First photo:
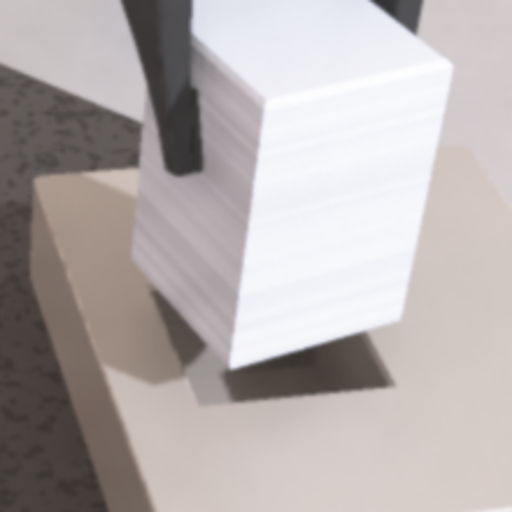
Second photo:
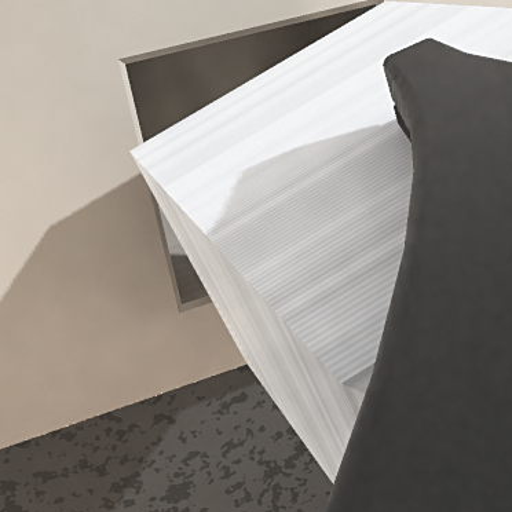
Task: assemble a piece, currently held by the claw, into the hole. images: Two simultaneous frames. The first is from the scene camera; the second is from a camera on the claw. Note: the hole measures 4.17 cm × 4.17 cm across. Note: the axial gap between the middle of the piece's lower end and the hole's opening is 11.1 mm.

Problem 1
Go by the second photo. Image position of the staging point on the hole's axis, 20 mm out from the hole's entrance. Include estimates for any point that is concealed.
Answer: (328, 200)
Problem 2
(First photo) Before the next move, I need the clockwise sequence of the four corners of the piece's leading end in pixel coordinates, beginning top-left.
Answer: (138, 265), (291, 225), (390, 322), (231, 368)
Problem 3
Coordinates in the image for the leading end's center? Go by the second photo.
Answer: (304, 198)
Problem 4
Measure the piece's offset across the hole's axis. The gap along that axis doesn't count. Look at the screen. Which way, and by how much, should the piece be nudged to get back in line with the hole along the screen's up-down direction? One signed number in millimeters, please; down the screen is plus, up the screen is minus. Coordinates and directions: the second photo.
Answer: -2.4 mm
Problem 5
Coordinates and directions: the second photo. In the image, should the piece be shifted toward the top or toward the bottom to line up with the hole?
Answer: Toward the top
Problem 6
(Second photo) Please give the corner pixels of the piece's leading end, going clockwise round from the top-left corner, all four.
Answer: (139, 152), (375, 13), (433, 234), (246, 349)
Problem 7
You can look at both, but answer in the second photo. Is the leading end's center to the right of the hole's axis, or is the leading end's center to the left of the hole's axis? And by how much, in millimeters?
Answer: Right, 0.6 mm
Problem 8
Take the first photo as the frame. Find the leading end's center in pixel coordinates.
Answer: (262, 293)
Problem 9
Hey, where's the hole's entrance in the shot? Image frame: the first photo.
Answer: (267, 334)
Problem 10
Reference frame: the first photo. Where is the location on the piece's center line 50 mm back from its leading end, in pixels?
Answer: (293, 85)
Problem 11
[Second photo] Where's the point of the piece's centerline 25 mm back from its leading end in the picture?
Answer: (392, 257)
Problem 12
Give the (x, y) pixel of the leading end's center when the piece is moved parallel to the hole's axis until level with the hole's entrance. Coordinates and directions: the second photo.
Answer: (276, 179)
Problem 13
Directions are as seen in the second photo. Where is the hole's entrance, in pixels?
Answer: (274, 166)
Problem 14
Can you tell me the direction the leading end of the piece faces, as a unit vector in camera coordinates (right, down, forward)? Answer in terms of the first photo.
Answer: [-0.04, 0.75, 0.66]
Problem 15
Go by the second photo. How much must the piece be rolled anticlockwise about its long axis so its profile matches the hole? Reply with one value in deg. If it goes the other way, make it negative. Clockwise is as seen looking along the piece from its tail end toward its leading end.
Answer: -15
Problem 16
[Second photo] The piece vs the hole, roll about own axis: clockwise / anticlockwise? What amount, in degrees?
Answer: Anticlockwise, 15°
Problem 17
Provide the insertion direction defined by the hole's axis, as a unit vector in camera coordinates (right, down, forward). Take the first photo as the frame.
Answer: [-0.04, 0.76, 0.65]
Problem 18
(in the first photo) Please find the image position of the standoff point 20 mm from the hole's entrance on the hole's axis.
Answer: (278, 257)
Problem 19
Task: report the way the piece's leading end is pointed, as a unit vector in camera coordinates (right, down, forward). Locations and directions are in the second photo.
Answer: [-0.33, -0.47, 0.82]
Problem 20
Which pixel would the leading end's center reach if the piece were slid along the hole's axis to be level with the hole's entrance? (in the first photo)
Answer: (256, 335)
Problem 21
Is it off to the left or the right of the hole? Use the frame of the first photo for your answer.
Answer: left
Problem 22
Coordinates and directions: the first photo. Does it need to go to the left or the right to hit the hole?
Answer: right
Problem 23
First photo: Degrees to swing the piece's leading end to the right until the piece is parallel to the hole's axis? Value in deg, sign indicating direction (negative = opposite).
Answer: 0
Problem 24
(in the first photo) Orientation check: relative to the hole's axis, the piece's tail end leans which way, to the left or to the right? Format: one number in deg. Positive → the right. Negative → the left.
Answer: 0
